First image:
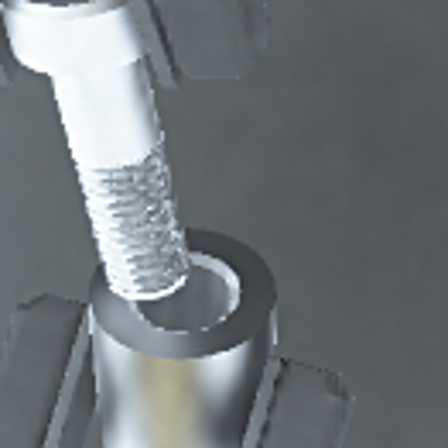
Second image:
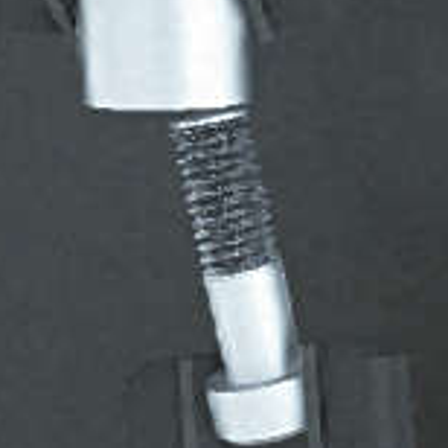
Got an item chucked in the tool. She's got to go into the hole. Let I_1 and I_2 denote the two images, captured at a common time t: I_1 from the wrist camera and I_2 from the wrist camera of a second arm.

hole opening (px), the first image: (183, 291)
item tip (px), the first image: (149, 273)
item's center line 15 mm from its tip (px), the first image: (118, 147)
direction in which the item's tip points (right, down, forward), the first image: [-0.02, 0.74, 0.68]
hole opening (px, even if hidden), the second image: (175, 98)
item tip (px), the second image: (207, 114)
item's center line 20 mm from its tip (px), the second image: (251, 306)
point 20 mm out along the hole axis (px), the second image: (187, 294)
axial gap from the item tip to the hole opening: 1.5 mm
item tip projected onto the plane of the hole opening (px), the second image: (207, 99)
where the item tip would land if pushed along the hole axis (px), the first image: (150, 285)
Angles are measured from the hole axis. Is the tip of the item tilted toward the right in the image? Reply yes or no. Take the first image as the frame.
yes
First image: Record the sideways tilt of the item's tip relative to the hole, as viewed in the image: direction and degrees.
Right, 8°
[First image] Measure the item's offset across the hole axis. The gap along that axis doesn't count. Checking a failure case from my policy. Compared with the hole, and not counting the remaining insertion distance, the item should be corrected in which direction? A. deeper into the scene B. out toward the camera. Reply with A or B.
B
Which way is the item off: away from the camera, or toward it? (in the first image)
away
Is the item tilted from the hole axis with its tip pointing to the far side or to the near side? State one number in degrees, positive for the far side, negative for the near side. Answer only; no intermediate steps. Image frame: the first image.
-4
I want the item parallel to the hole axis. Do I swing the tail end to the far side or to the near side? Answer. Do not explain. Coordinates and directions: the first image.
near side
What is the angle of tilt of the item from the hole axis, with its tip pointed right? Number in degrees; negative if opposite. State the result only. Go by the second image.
-9
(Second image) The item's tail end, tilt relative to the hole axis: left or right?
right
